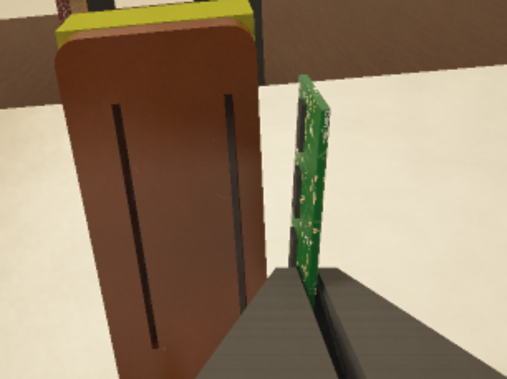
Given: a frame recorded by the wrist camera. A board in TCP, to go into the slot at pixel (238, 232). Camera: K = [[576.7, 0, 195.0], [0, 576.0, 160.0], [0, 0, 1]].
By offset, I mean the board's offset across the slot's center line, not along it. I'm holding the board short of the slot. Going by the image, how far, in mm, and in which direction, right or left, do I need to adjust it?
13.2 mm, left
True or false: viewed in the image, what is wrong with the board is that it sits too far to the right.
True
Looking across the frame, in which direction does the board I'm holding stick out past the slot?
To the right.
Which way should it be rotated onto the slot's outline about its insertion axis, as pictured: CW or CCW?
CCW
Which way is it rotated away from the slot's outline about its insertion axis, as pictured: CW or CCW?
CW
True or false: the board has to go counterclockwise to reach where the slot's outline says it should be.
True.
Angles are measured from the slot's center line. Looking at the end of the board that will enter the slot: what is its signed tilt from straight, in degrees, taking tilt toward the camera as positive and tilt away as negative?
-9°
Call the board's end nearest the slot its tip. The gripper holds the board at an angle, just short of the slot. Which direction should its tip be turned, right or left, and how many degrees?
Left, 2 degrees
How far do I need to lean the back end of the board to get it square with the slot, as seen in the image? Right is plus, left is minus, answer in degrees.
2°
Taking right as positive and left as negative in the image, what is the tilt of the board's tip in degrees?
2°
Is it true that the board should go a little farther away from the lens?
Yes
